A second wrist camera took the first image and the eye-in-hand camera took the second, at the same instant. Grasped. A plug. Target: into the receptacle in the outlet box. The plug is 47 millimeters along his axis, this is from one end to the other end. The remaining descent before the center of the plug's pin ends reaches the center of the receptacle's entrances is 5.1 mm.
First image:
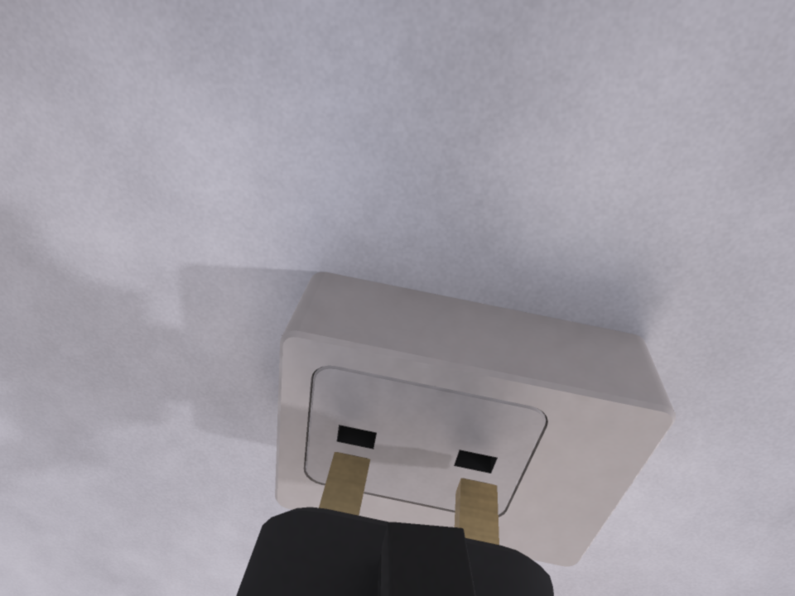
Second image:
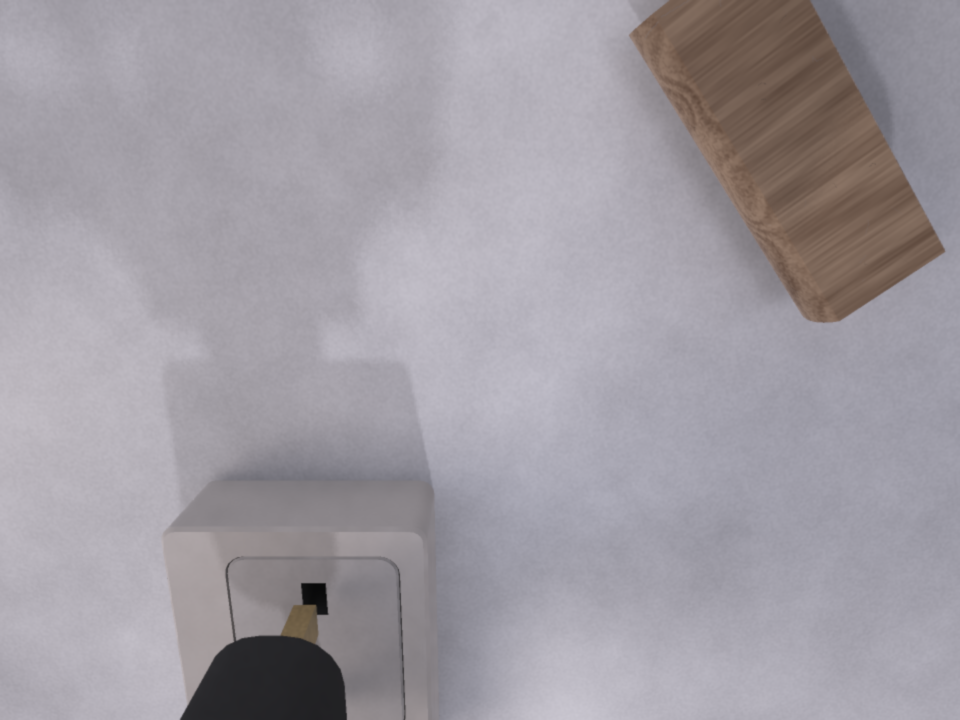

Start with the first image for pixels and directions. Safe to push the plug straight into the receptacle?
Yes. It's lined up and straight, so slide it straight in.

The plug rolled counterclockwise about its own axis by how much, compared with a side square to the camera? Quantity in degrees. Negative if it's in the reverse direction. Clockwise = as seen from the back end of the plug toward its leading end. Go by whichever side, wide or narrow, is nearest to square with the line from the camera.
-5.6
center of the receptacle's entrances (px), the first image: [415, 449]
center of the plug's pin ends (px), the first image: [413, 473]
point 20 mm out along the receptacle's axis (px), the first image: [402, 555]
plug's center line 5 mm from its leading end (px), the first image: [410, 498]
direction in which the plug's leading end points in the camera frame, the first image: [0.13, -0.56, 0.82]
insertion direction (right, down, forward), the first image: [0.13, -0.56, 0.82]
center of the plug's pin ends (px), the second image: [311, 668]
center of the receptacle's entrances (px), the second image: [318, 648]
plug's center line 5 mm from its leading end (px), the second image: [304, 689]
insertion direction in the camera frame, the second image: [0.00, -0.27, 0.96]
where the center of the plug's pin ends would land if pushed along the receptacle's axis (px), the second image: [318, 648]
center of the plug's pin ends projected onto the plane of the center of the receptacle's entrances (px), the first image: [416, 450]

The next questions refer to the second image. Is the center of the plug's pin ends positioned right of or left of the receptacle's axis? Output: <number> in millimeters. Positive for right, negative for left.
-0.1
